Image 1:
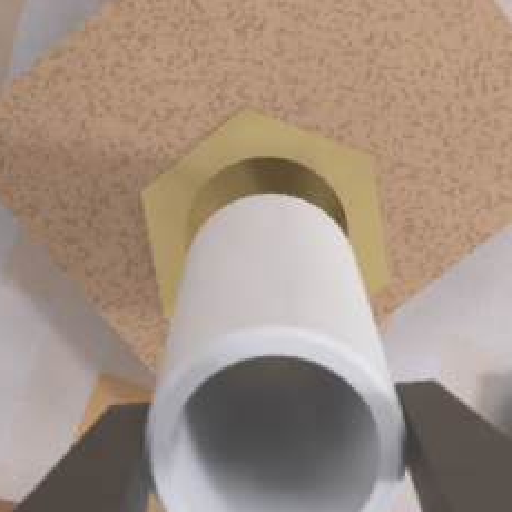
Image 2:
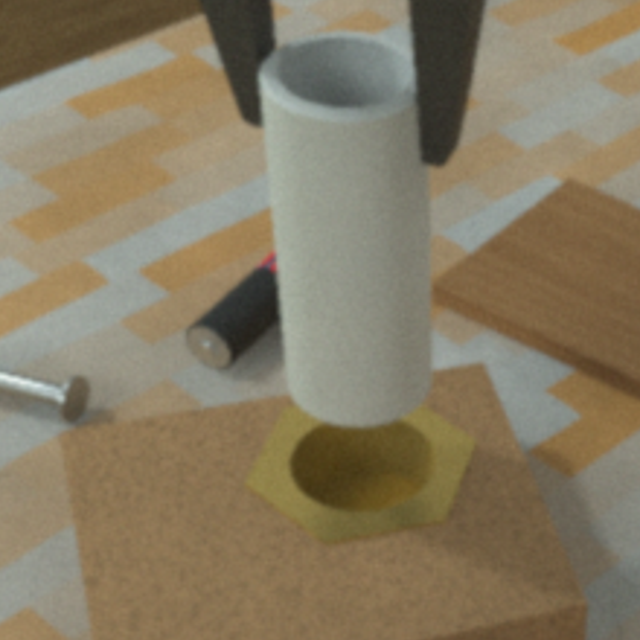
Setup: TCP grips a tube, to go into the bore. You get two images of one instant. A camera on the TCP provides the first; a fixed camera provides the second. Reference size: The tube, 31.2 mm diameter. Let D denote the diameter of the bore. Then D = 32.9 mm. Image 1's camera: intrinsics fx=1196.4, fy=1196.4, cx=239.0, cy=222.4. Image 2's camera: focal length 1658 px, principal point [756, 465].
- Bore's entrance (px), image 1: [266, 237]
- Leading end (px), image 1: [270, 278]
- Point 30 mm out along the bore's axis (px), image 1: [270, 280]
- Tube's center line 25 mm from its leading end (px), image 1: [271, 319]
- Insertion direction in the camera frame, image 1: [0.00, -0.24, 0.97]
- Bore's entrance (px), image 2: [363, 461]
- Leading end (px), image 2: [360, 378]
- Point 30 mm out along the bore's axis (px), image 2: [356, 361]
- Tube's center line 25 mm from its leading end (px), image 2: [355, 290]
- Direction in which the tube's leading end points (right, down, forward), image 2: [-0.13, 0.71, 0.69]
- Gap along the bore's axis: 24.1 mm
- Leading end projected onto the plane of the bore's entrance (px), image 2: [365, 457]
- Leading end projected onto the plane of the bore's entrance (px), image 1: [266, 244]

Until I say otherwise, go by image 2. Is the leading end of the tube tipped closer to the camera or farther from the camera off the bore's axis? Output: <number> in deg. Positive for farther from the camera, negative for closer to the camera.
1.4

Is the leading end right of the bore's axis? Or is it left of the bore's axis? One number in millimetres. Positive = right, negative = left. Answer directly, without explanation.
0.6
